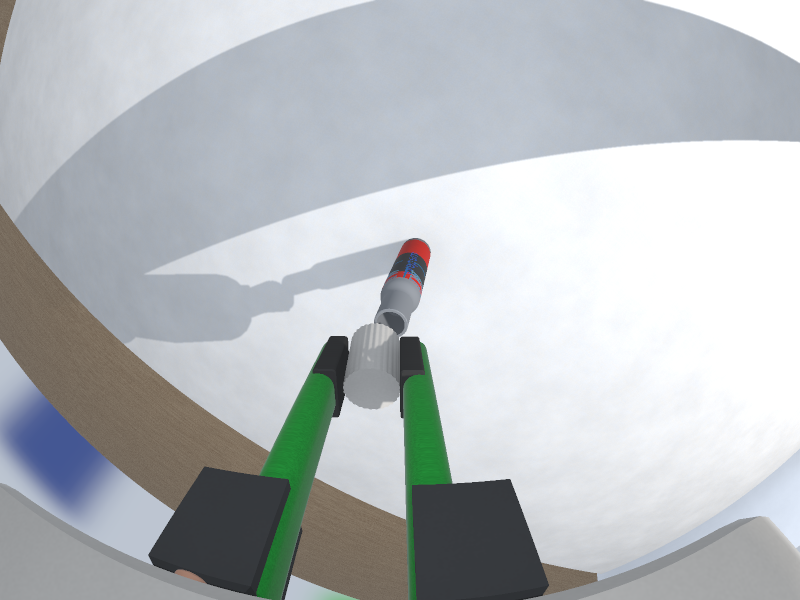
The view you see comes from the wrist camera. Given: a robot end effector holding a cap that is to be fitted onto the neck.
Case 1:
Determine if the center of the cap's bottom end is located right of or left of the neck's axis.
Left

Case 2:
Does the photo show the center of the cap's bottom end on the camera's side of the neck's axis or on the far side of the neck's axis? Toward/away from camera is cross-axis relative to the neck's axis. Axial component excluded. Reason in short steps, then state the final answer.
Leading end at (375, 343), neck at (390, 324)
Gap along the axis ≈ 9.9 mm
Pushed straight on, it lands at (380, 331)
Its miss has a component of 10.4 px away from the camera
Scale that way ≈ 1.77 px/mm
Offset = 10.4 / 1.77 = 5.9 mm
Final answer: Far side

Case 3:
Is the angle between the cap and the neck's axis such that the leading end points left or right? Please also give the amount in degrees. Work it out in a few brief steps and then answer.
Leading end at (375, 343)
20 mm back along its center line: (373, 373)
If it were straight, that would be at (364, 372)
The difference has a component of 8.2 px right
At about 2.51 px/mm, that's 8.2 / 2.51 = 3.3 mm
Its tail end leans asin(3.3 / 20) = 9° that way, so its leading end points left
Final answer: 9° left

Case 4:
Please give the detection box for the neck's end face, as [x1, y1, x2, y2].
[373, 309, 407, 338]

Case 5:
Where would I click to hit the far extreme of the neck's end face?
(385, 337)

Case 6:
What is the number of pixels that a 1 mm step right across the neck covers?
2.2

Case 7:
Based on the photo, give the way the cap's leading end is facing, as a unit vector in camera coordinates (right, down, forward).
[0.00, -0.49, 0.87]

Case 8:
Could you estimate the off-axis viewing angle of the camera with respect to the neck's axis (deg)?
34

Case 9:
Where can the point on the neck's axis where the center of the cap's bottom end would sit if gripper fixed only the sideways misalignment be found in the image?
(386, 336)
